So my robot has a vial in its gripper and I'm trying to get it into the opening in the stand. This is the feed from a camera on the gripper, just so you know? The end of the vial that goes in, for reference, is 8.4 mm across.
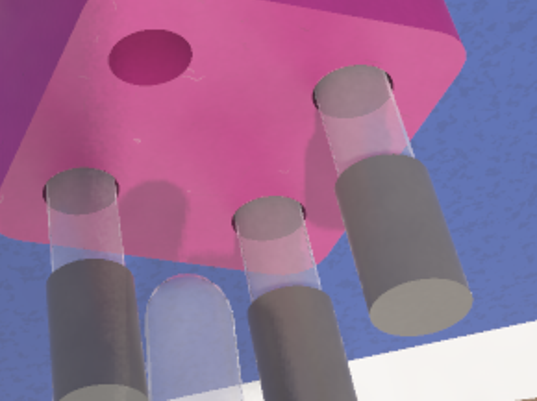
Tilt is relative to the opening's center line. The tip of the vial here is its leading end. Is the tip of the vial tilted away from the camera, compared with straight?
Yes

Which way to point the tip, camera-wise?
Toward the camera.

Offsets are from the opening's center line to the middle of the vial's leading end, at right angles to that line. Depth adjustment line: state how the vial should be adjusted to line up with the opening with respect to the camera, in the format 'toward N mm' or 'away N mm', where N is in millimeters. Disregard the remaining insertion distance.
toward 5.1 mm

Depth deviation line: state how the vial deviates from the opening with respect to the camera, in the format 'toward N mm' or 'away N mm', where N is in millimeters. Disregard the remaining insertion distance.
away 5.1 mm

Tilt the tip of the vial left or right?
Left

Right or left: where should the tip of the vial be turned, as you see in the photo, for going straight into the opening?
left
